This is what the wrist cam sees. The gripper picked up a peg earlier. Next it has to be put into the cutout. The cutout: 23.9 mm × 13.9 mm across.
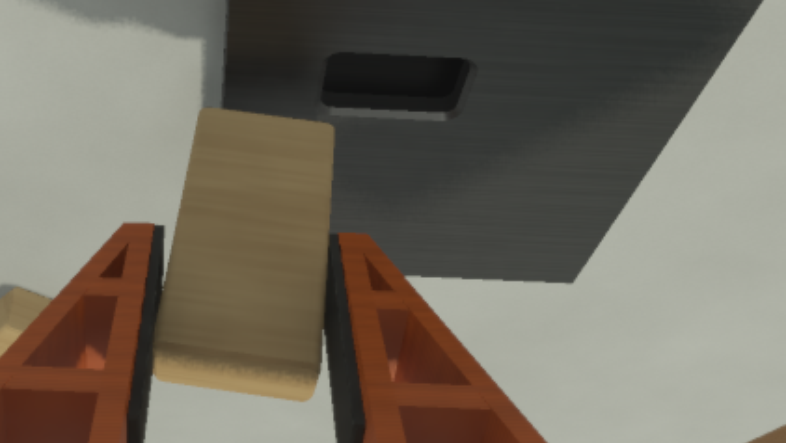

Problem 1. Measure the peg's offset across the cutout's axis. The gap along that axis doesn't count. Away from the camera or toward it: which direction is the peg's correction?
Toward the camera.
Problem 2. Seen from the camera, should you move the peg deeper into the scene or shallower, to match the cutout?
Shallower
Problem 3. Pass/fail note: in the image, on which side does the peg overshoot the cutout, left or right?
Left
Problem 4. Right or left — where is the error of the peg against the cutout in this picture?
Left
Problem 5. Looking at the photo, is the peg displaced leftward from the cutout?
Yes
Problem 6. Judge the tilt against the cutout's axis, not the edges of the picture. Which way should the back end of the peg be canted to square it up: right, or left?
It should be canted right.
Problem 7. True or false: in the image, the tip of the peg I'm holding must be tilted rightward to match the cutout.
False
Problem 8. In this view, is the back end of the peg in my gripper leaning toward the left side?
Yes
